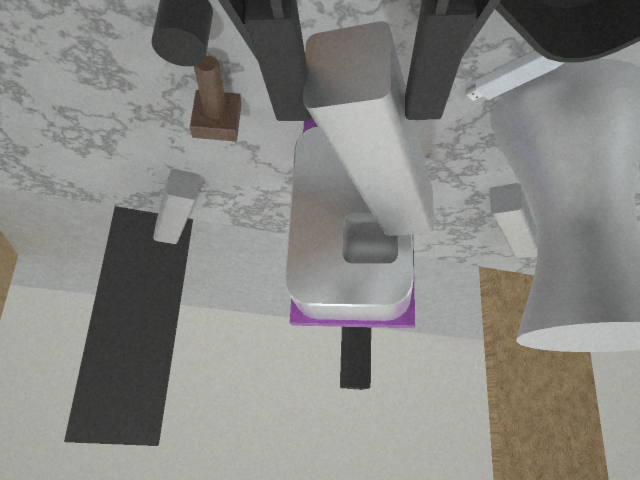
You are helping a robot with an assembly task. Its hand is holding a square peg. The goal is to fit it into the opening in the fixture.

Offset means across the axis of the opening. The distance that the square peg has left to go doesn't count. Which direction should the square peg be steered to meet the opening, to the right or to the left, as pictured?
It should be steered to the left.
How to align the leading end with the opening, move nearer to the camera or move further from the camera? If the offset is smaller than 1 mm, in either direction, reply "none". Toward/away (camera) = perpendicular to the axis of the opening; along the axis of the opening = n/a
Nearer
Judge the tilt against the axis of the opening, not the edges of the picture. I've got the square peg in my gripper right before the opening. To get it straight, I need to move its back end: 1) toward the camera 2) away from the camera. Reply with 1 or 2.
2
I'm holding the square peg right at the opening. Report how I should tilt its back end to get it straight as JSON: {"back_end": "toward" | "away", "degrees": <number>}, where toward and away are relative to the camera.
{"back_end": "away", "degrees": 5}
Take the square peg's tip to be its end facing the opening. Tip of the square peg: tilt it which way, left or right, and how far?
10° to the left
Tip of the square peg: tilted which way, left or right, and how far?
10° to the right
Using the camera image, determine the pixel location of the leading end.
[408, 210]
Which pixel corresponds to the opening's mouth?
[370, 237]
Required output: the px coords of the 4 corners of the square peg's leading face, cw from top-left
[383, 189], [432, 185], [434, 233], [383, 236]
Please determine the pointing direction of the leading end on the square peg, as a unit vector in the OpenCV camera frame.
[0.30, 0.28, 0.91]
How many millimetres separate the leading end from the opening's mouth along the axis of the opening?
10.1 mm
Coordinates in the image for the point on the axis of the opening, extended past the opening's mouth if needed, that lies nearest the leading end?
[369, 228]
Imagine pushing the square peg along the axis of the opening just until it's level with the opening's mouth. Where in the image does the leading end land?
[407, 220]
